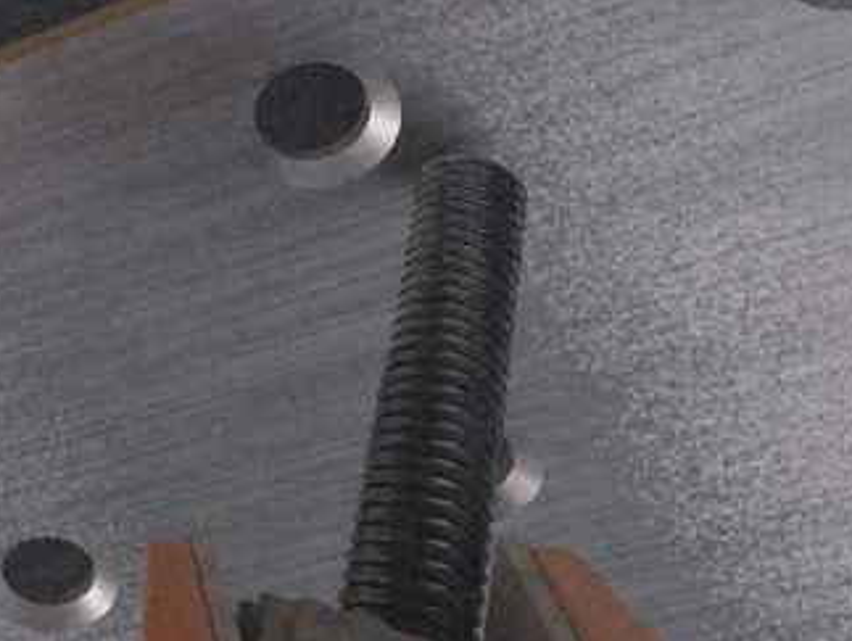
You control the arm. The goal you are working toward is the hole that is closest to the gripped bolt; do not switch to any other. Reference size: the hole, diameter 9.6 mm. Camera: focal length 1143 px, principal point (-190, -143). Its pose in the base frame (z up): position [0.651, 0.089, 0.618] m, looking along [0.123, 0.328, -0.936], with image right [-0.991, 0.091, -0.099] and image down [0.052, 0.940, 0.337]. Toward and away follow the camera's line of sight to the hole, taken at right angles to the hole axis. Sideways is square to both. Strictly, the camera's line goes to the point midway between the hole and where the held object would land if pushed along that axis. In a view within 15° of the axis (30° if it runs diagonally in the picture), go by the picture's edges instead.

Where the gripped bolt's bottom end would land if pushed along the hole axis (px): (462, 168)
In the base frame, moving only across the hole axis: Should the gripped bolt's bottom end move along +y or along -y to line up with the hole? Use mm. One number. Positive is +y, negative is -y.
-5.0
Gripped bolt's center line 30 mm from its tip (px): (418, 542)
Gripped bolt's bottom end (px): (473, 184)
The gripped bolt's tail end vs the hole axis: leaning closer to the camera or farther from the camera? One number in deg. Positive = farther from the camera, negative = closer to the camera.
+3.4
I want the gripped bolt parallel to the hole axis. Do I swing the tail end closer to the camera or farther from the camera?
Closer
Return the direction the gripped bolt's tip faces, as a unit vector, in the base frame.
[-0.44, -0.32, -0.84]
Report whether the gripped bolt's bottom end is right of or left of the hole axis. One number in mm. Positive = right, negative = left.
+7.7
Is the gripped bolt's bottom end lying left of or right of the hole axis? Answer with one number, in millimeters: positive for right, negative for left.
+7.7
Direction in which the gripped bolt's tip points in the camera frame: [0.49, -0.61, 0.63]
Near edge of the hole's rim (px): (289, 79)
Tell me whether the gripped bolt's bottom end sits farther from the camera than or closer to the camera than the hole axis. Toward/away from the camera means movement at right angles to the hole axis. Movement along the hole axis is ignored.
Farther
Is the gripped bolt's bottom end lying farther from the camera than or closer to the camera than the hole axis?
Farther
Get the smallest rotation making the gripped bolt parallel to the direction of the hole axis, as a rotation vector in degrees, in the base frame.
[19, -26, 0]
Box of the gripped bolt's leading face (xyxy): [421, 151, 528, 215]
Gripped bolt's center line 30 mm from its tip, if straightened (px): (705, 498)
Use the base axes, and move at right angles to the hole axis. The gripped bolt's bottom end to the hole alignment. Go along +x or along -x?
+x
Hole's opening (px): (317, 121)
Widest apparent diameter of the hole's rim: 120 px
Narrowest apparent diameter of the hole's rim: 97 px
